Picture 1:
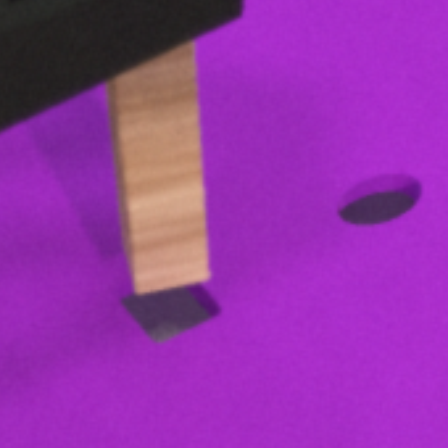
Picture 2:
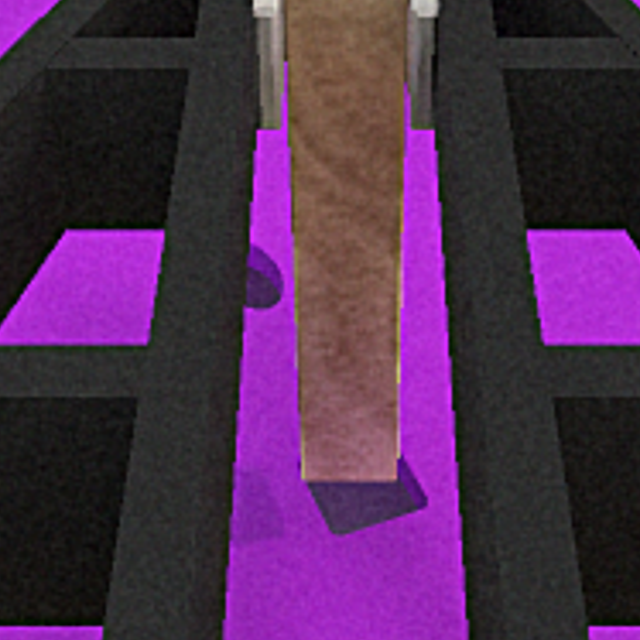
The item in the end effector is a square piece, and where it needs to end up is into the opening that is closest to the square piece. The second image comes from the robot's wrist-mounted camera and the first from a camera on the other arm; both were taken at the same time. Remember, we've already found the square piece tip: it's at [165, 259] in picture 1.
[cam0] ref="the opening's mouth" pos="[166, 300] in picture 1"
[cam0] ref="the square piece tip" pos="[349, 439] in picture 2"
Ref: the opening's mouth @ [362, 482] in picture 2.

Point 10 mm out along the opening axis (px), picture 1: [179, 233]
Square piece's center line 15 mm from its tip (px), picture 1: [156, 154]
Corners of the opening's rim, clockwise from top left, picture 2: [294, 460], [388, 431], [432, 506], [333, 538]
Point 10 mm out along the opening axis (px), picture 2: [365, 384]
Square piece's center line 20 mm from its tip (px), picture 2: [347, 261]
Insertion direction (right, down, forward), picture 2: [-0.02, 0.89, 0.46]
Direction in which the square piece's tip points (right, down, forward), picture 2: [0.01, 0.80, 0.60]
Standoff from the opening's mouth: 5.0 mm
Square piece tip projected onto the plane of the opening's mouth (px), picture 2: [348, 487]
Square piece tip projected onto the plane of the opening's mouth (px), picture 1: [159, 291]
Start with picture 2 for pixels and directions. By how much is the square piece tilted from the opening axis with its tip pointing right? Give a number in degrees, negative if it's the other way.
1.0
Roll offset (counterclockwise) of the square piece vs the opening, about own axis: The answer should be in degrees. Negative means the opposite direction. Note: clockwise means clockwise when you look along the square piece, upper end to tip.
-22.7
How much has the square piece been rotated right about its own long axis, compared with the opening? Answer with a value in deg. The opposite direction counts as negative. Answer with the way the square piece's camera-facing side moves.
-22.7
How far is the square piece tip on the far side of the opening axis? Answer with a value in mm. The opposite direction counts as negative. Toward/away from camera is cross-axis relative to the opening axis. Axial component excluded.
-0.5
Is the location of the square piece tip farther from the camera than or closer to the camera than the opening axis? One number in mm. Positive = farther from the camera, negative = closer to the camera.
-0.5
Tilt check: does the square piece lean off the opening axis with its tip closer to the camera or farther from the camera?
Farther
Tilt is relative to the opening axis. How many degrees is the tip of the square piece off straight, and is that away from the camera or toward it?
9.6°, away from the camera
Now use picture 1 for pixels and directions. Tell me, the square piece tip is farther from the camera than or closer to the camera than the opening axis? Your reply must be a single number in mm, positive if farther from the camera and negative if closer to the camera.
0.8
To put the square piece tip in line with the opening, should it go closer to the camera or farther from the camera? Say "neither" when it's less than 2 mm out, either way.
neither
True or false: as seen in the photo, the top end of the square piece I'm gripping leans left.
True
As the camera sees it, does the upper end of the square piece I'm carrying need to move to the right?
Yes
